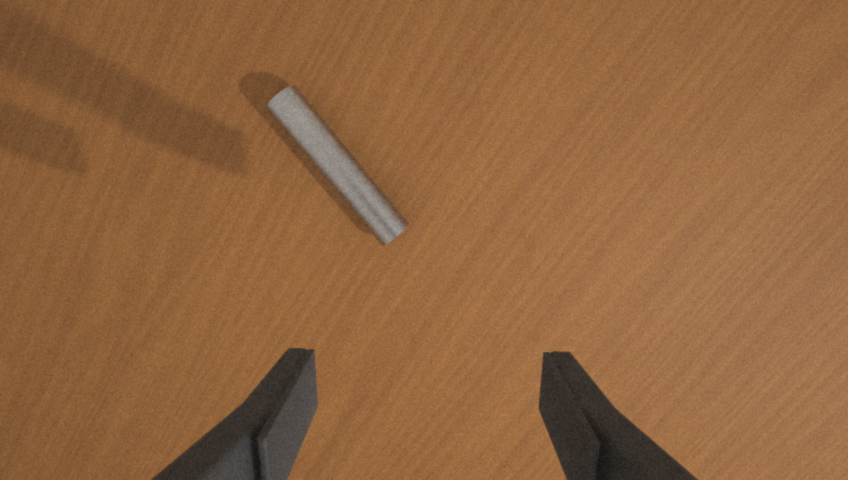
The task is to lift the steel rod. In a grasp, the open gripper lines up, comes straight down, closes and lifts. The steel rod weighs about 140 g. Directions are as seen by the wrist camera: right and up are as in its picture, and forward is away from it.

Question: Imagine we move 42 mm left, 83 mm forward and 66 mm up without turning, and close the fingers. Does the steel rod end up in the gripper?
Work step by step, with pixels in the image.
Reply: Open fingertips: (274, 178) and (401, 179)
Their height above the table: 7 mm
Way in: clear.
The fingers overlap it by 10 mm from their tips.
Width at the pads: 31 mm
Once gripped, the pads press on it head-on.
Weight: about 140 g
Center of mass: (340, 168), 6 mm horizontally from the middle of where it's gripped
The pads can hold that.
Answer: Yes.

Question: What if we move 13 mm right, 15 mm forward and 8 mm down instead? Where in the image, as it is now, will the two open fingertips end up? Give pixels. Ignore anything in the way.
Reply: (370, 386) and (567, 389)

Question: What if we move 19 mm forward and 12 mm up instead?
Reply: (332, 319) and (523, 322)

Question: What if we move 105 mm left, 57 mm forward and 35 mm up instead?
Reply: (96, 245) and (242, 246)

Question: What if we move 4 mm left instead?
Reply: (302, 376) and (526, 379)

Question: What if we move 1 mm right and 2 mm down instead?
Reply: (321, 385) and (545, 388)

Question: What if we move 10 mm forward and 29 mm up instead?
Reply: (326, 265) and (530, 267)

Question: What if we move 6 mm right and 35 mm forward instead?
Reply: (361, 343) and (530, 345)

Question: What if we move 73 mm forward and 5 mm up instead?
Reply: (359, 311) and (493, 313)
